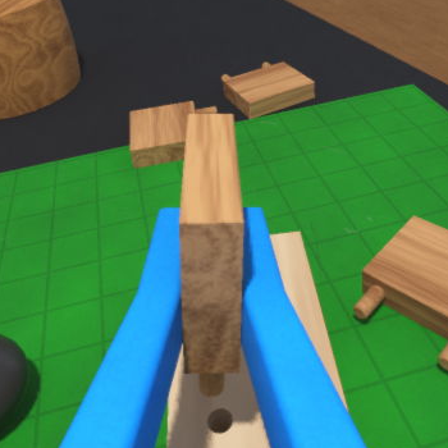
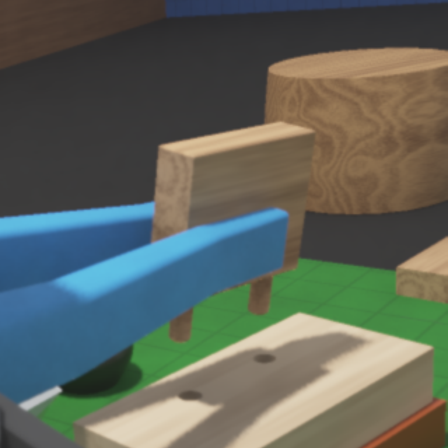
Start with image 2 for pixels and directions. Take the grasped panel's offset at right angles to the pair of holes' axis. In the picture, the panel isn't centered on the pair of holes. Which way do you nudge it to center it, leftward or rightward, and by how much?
Rightward, 1.6 mm
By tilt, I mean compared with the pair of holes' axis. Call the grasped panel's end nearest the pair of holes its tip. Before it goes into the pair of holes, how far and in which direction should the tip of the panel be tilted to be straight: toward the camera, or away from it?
2° toward the camera
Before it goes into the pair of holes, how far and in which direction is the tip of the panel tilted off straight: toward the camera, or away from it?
2° away from the camera
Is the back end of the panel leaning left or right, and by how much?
Right, 8°
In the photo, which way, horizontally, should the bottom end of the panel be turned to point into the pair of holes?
Right
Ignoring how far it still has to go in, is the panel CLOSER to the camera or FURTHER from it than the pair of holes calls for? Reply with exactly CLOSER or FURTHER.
CLOSER
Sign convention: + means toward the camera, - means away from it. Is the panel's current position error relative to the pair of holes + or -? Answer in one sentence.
The error is +.
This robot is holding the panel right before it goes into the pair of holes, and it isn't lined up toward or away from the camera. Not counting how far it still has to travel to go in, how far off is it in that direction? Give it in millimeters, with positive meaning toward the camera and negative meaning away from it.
+2.4 mm
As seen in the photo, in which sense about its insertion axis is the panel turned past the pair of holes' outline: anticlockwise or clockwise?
clockwise
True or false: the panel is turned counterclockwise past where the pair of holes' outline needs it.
False
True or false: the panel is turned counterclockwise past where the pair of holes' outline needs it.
False
